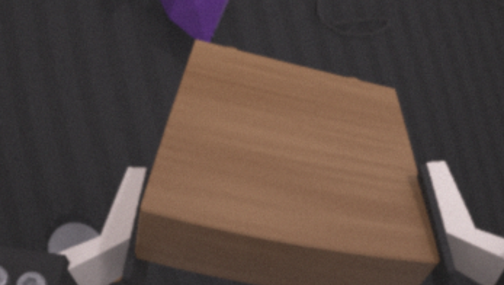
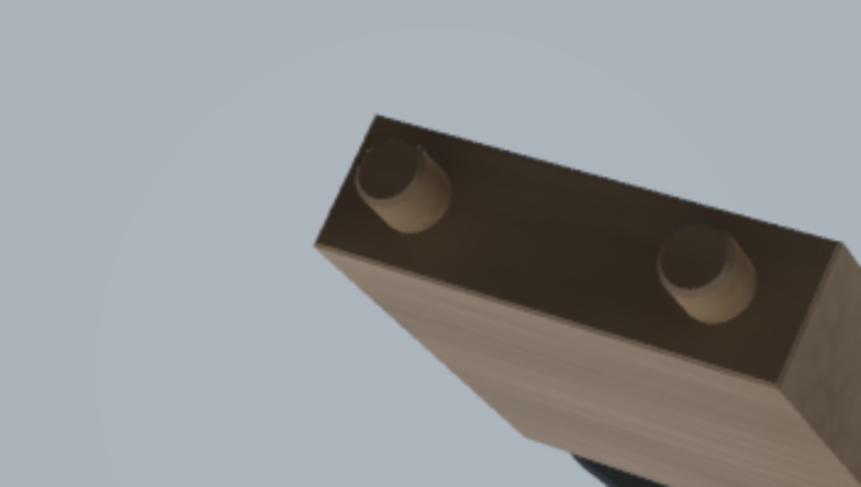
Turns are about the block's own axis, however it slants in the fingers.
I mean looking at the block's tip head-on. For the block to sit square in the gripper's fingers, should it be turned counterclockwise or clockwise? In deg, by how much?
17° clockwise

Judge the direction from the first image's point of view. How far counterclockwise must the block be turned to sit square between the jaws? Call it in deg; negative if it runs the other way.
+17

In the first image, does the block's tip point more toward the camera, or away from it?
Away

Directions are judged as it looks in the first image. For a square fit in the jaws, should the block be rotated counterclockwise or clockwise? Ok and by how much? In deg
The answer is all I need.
17° counterclockwise

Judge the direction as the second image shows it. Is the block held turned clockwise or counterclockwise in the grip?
Counterclockwise
